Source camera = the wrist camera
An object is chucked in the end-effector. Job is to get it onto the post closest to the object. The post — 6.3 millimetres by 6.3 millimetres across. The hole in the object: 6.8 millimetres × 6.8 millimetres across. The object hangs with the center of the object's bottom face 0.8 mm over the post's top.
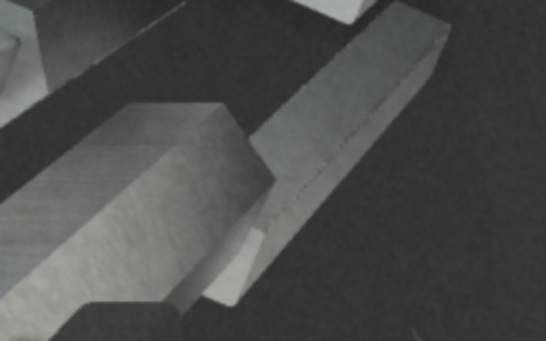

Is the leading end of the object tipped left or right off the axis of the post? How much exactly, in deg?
right, 2°
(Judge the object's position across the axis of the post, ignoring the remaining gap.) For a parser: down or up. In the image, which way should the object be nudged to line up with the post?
down
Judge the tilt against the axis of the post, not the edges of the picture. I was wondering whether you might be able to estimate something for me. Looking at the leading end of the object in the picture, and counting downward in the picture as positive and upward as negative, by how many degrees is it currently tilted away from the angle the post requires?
-2°
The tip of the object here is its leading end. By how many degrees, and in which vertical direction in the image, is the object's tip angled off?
2° up
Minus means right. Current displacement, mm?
1 mm
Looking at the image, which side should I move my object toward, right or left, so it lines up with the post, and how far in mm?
Right, 1 mm
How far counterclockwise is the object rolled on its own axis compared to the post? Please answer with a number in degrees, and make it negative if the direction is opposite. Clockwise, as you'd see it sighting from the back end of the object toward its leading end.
25
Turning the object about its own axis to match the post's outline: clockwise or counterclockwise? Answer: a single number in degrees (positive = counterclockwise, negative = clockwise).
-25
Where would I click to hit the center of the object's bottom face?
(186, 177)
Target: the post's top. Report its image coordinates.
(208, 253)
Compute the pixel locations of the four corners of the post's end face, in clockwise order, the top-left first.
(181, 197), (265, 232), (233, 308), (150, 273)
